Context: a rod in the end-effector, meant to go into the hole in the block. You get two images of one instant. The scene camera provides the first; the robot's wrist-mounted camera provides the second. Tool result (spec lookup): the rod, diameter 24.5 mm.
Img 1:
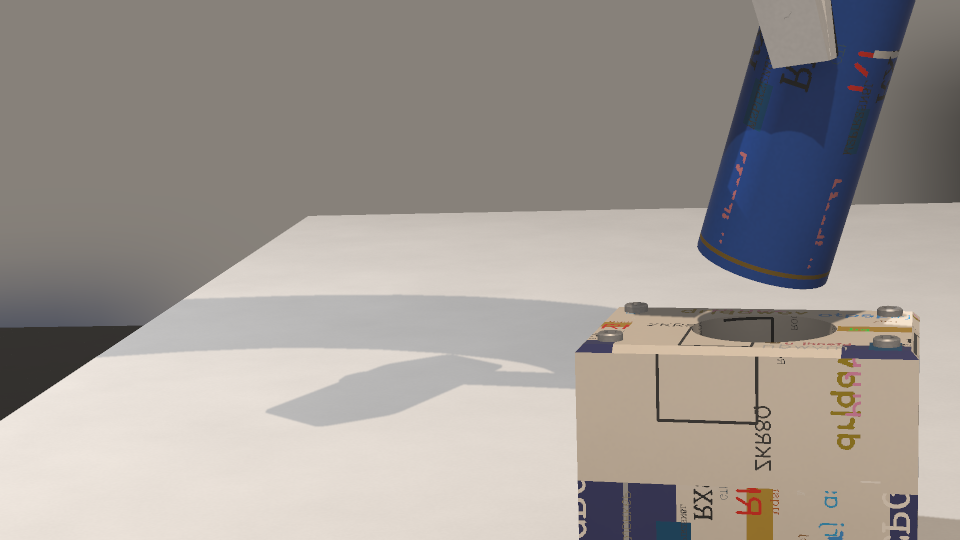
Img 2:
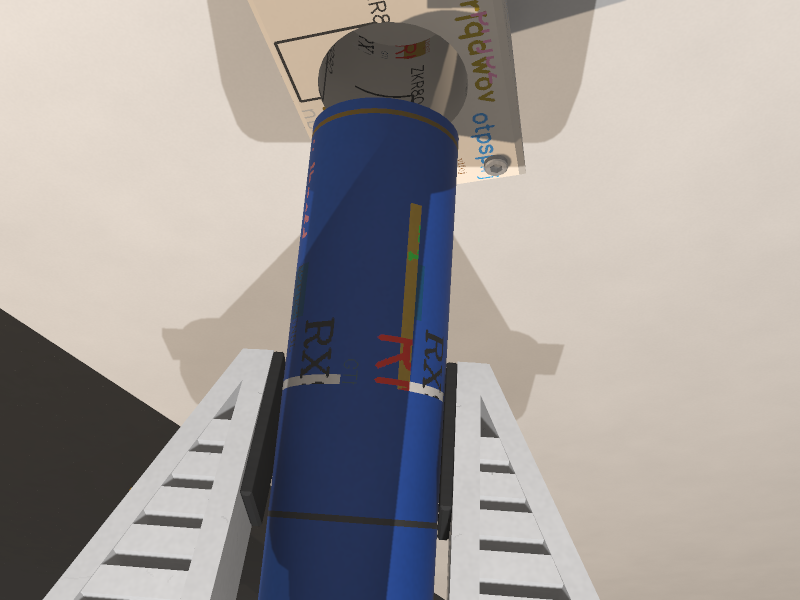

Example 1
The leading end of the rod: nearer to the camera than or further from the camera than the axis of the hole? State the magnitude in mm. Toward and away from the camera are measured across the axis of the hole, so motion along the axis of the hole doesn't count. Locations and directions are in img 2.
0.1 mm further

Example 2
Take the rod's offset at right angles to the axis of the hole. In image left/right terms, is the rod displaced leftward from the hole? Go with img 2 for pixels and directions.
Yes

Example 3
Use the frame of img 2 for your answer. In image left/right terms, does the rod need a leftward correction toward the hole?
No

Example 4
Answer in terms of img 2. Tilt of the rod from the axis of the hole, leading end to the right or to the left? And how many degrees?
2.5 degrees right

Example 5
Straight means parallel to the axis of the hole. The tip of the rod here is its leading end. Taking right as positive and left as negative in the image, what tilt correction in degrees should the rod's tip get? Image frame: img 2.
-2.5°

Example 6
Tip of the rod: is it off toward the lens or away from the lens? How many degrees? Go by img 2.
Toward the lens, 18.2°

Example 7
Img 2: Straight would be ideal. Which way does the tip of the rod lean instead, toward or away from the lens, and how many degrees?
Toward the lens, 18.2°

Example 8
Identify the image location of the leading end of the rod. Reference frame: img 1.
(761, 261)

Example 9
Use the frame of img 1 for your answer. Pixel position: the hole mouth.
(763, 328)

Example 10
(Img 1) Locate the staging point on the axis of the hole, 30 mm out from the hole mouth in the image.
(762, 166)

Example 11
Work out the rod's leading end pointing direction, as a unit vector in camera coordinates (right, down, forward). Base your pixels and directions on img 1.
[-0.22, 0.91, 0.34]

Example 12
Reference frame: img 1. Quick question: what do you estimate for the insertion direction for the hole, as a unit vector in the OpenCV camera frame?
[0.03, 0.99, 0.15]

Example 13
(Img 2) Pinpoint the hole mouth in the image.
(393, 87)

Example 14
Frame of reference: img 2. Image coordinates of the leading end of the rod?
(385, 137)

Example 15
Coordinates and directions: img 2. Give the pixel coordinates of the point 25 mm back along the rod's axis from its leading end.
(373, 278)

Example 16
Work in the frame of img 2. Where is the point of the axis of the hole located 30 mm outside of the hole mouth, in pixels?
(388, 216)

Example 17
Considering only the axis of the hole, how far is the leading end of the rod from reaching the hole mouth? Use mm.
12.6 mm

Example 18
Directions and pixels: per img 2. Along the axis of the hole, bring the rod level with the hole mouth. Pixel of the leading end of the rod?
(387, 87)

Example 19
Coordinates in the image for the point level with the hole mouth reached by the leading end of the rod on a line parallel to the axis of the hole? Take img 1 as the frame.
(762, 329)

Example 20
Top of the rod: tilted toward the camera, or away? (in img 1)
Toward

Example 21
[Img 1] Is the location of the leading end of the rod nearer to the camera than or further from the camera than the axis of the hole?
nearer
